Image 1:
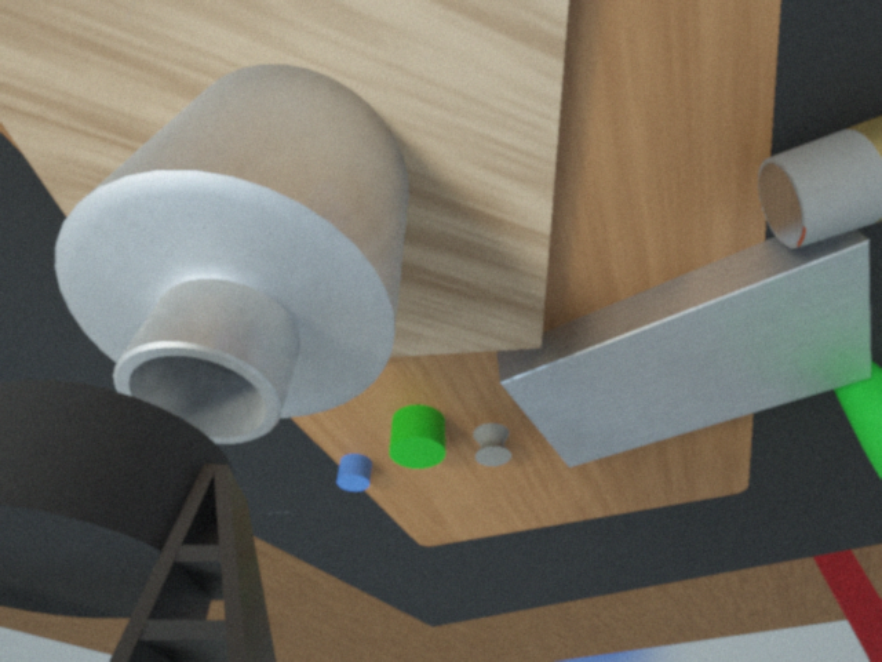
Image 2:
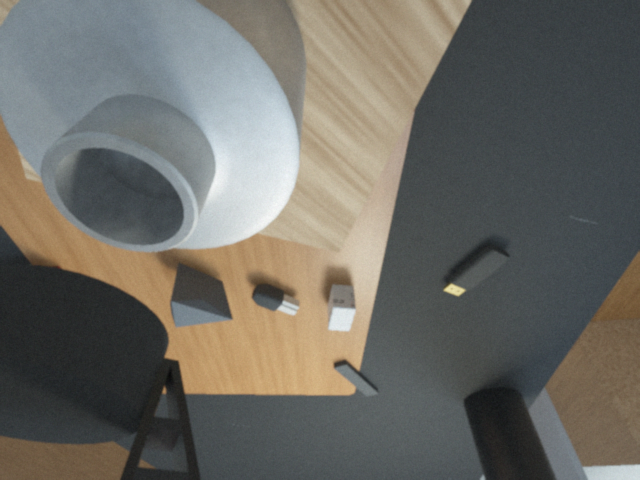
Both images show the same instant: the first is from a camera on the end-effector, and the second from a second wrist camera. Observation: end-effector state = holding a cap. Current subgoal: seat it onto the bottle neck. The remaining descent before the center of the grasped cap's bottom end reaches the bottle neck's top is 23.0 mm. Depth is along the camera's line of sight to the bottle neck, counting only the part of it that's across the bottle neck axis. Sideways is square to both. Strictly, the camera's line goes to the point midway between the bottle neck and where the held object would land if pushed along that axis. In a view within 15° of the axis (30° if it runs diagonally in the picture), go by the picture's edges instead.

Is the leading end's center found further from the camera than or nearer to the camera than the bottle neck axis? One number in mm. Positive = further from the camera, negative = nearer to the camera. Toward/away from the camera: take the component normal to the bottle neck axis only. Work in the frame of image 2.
14

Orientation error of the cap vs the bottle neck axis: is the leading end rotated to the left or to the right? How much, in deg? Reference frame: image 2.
0°
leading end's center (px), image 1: (107, 459)
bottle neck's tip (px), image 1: (199, 400)
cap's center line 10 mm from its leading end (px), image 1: (70, 524)
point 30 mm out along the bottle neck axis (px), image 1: (131, 547)
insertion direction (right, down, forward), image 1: [0.00, -0.68, 0.73]
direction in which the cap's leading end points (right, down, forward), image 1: [0.00, -0.68, 0.73]
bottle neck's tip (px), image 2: (122, 202)
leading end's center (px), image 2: (74, 325)
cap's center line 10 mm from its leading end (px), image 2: (46, 373)
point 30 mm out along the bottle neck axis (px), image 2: (45, 315)
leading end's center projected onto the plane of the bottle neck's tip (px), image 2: (121, 246)
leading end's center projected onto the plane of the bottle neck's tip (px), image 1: (170, 350)
